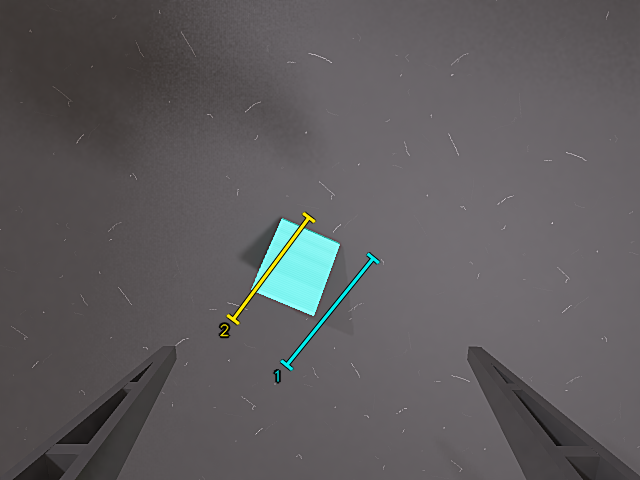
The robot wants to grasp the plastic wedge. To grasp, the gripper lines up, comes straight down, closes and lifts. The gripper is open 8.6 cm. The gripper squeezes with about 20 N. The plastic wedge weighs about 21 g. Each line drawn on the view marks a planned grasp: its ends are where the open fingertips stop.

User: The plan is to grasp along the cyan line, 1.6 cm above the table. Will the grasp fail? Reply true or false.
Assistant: true
